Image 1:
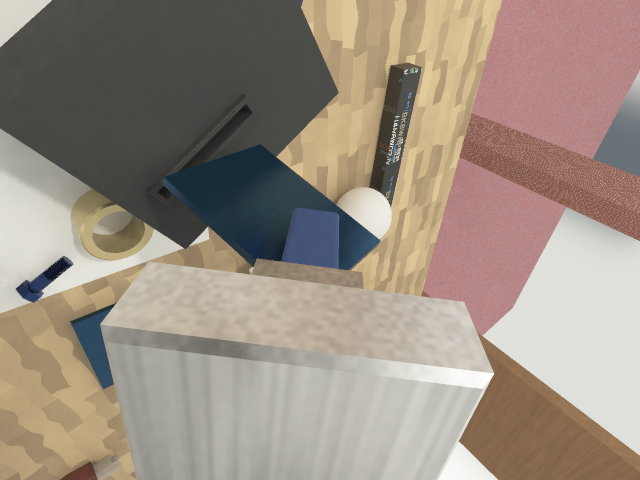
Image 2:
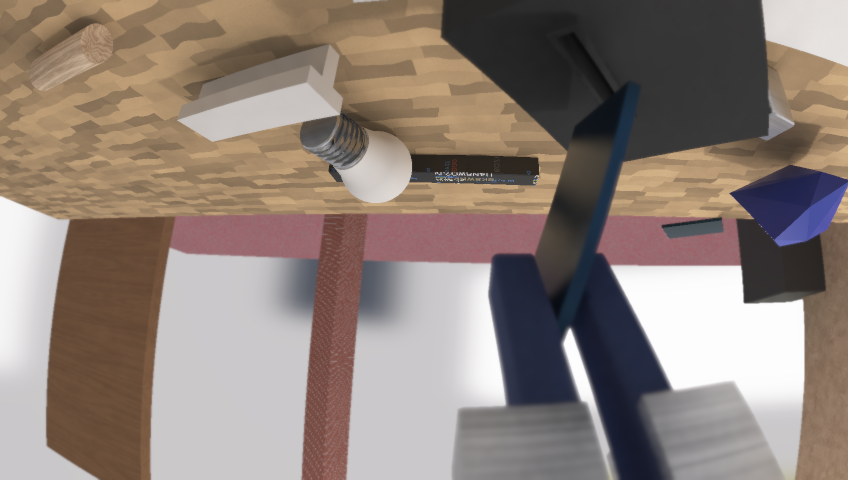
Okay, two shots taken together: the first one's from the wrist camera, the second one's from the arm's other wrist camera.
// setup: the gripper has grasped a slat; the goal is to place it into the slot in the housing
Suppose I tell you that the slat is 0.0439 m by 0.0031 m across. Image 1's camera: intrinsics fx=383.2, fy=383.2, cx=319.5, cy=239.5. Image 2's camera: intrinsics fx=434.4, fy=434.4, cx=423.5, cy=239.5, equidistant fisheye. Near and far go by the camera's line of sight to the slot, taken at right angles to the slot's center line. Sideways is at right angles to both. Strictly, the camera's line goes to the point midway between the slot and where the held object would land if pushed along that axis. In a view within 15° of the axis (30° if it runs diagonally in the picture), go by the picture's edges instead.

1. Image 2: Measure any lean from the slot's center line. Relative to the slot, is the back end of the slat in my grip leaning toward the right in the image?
No
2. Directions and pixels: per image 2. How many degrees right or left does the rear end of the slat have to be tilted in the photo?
20° right.
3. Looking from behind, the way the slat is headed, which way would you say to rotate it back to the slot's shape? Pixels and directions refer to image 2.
Counterclockwise.
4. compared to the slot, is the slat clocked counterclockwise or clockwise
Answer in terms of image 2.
clockwise
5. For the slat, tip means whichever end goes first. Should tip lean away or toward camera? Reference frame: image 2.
away
